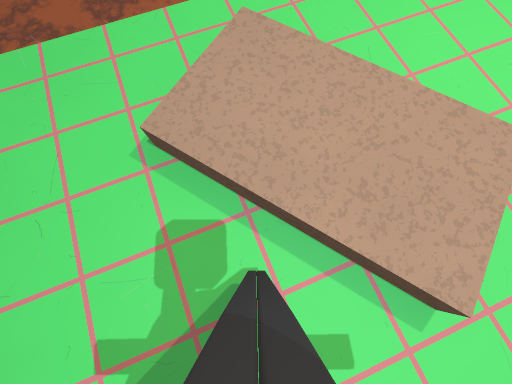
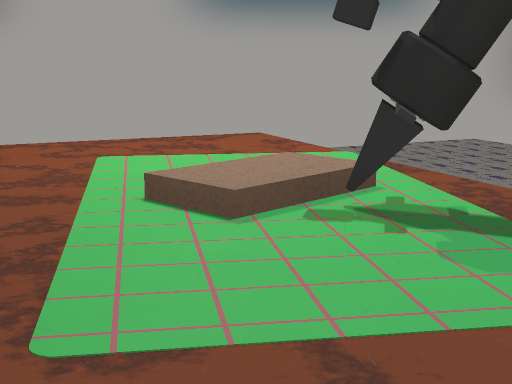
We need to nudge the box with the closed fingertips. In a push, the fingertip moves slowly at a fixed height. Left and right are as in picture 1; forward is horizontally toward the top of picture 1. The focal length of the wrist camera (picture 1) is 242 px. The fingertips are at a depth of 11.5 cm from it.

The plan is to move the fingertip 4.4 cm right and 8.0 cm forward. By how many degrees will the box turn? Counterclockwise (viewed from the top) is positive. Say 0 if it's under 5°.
0

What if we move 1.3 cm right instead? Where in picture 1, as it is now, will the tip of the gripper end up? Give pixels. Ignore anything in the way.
(284, 275)

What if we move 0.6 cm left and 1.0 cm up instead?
(241, 276)

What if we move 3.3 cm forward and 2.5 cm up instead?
(256, 193)

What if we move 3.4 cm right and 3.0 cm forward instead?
(322, 212)
